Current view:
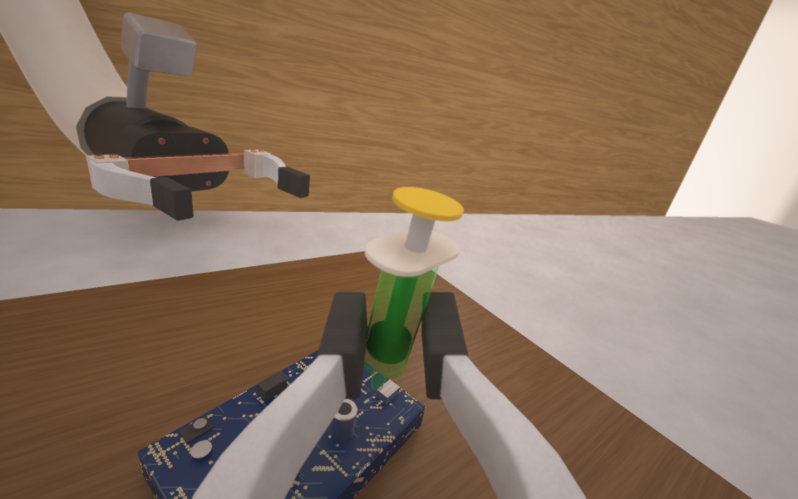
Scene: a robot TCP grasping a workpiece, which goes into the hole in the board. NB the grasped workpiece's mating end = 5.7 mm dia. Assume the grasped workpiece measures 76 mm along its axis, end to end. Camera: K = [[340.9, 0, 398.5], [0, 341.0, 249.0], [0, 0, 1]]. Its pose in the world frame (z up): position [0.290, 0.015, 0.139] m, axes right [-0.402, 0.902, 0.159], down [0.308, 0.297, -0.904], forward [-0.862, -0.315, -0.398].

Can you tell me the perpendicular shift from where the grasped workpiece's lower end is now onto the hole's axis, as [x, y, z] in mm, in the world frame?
[4.2, -10.1, 0.0]
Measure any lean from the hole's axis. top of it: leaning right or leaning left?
right
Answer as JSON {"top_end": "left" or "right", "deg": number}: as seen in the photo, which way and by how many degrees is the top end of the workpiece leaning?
{"top_end": "right", "deg": 4}
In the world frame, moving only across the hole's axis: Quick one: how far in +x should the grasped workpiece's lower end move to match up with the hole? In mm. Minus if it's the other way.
4.2
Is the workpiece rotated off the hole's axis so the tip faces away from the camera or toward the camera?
Away
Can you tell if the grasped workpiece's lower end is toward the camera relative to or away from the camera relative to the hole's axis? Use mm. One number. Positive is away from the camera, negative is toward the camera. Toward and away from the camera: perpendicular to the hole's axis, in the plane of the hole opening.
-0.1
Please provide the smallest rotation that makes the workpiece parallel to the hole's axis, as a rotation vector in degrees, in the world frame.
[5, -2, 0]
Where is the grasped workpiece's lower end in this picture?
[376, 386]
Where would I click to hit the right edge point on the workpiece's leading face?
[382, 387]
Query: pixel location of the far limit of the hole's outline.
[345, 402]
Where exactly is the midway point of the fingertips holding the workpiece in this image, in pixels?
[394, 313]
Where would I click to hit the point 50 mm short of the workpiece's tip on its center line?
[407, 277]
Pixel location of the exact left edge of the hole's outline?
[336, 407]
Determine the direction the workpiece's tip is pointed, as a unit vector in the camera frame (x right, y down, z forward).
[-0.22, 0.86, 0.46]
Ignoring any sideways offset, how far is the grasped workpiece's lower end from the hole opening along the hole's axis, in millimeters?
14.0 mm
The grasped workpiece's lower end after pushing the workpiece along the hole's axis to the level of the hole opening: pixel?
[371, 412]
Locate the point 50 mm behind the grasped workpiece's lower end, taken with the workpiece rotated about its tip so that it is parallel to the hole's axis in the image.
[397, 269]
